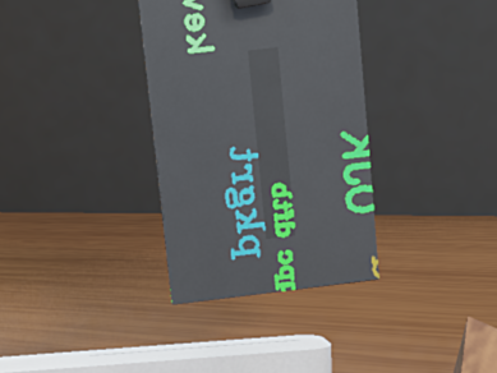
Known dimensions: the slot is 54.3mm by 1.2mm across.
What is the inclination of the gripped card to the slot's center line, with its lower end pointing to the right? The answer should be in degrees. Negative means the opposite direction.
3
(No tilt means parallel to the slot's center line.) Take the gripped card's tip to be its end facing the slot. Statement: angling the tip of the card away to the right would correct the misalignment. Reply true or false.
false
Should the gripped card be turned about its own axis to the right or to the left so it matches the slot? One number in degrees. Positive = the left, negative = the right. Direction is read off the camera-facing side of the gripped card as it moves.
0
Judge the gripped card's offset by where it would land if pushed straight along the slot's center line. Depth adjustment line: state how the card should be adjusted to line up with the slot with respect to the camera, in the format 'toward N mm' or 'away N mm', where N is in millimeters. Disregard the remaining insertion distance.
toward 3.8 mm
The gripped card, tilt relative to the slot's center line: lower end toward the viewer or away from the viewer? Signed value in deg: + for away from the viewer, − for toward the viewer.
-2
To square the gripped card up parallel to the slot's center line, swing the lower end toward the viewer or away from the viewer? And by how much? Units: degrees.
2° away
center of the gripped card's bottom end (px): (276, 292)
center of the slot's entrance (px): (195, 347)
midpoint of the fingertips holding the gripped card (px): (252, 6)
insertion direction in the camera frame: [0.05, 0.98, 0.21]
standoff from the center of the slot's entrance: 12.8 mm
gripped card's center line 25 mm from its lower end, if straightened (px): (272, 194)
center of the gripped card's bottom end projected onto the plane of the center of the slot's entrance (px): (278, 341)
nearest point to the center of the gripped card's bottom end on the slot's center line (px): (193, 298)
